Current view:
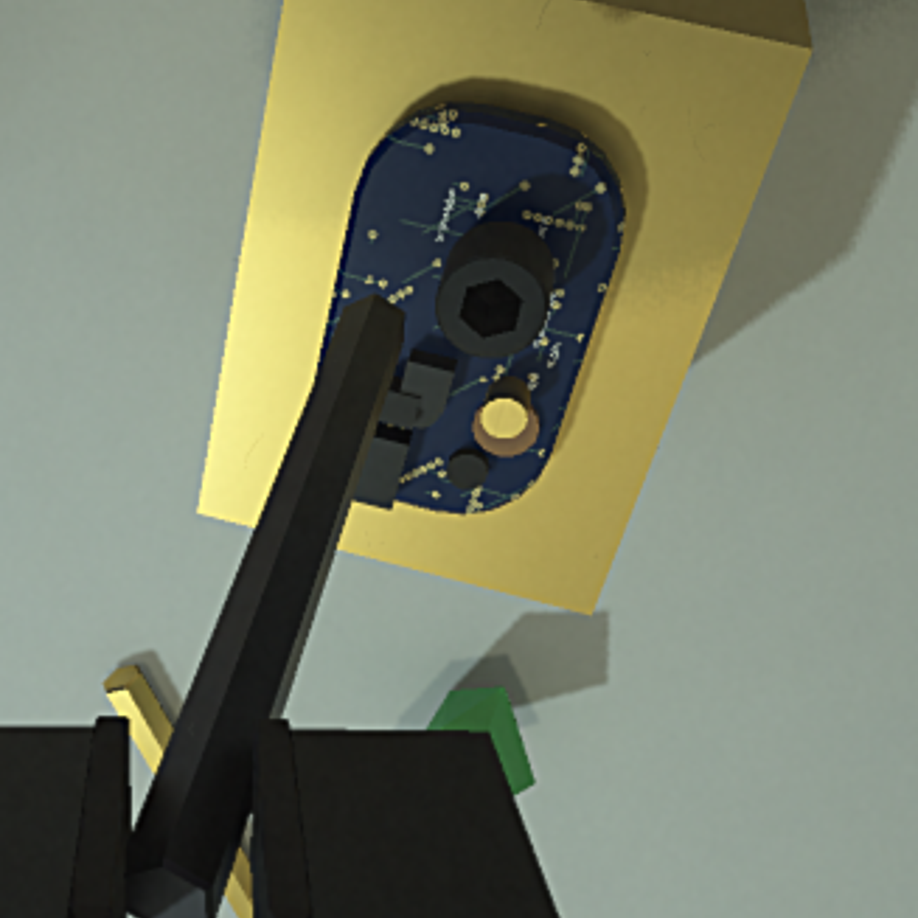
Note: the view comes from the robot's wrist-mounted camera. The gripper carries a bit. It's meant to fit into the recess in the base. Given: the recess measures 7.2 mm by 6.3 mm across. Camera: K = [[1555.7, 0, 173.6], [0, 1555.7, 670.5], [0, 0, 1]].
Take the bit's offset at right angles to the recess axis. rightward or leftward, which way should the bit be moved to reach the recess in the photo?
rightward
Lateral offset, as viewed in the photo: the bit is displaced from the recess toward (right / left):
Left
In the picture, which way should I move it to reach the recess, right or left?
right
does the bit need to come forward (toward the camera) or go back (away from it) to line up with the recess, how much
back, 5.1 mm
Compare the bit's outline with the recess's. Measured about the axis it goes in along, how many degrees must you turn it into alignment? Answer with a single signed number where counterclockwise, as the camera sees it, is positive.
-9 degrees
